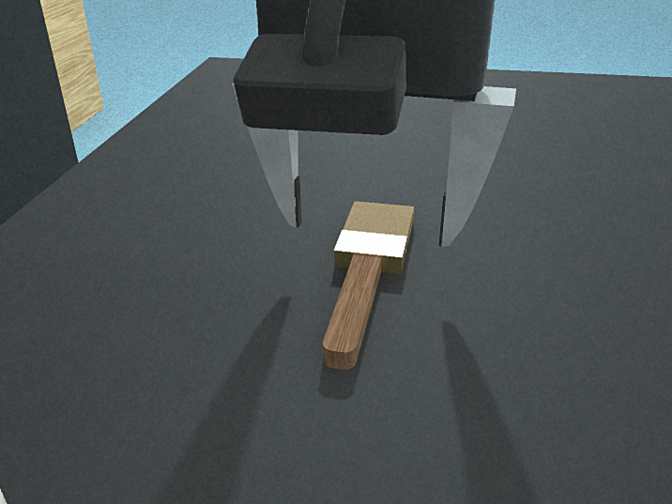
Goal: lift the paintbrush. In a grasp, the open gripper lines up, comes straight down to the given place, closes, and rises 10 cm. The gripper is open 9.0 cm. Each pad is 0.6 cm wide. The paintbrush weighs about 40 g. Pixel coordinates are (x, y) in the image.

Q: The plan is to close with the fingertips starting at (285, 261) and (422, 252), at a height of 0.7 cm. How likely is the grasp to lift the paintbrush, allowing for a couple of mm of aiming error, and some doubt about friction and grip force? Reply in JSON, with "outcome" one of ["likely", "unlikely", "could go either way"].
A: {"outcome": "likely"}
